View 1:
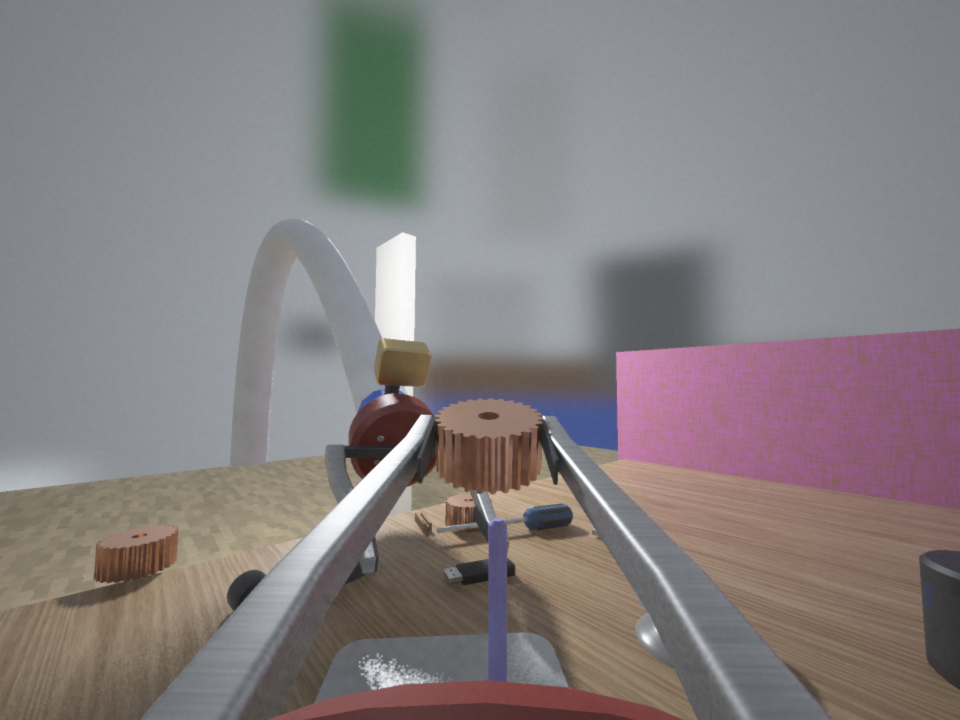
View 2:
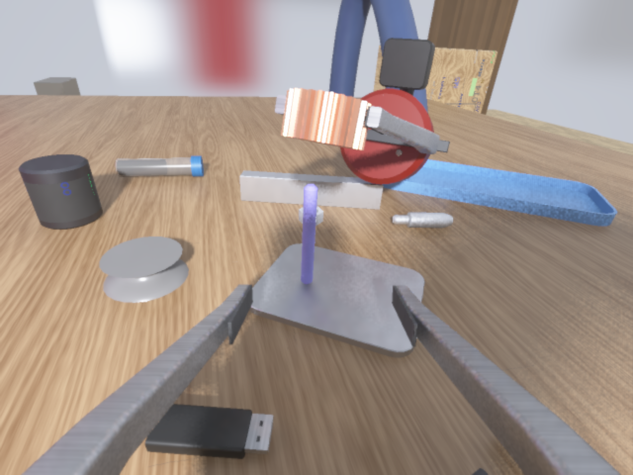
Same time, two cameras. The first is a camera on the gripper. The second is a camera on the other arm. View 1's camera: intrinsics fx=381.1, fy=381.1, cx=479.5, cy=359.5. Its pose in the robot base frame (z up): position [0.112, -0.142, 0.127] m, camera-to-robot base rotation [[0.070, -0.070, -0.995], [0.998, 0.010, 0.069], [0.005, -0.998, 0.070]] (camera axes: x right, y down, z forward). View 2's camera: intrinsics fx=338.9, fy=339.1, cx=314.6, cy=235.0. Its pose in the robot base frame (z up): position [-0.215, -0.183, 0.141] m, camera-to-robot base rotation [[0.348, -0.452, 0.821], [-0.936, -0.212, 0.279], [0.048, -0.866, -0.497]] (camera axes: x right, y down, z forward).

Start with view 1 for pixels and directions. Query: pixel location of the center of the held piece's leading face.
(488, 464)
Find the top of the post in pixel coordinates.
(497, 519)
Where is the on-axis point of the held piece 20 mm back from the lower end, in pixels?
(488, 419)
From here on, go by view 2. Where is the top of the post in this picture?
(310, 185)
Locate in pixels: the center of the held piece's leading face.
(322, 143)
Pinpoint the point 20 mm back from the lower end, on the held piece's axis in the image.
(329, 102)
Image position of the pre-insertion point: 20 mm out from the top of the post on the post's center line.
(312, 149)
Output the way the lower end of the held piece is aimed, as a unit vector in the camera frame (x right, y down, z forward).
[-0.17, 0.95, 0.24]
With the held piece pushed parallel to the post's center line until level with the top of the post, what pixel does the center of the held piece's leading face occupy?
(319, 184)
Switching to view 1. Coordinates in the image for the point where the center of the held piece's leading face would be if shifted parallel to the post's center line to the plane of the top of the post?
(488, 522)
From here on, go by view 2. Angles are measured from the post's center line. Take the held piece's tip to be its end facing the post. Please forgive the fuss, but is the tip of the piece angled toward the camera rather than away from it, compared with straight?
Yes
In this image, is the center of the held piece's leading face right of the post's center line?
Yes
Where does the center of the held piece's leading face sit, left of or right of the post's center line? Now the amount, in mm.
Right, 4.8 mm
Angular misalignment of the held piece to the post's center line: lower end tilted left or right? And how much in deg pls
Left, 7°
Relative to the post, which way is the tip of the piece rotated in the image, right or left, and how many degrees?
Left, 7 degrees
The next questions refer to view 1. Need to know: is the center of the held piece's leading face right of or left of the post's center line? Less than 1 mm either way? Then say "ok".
Left
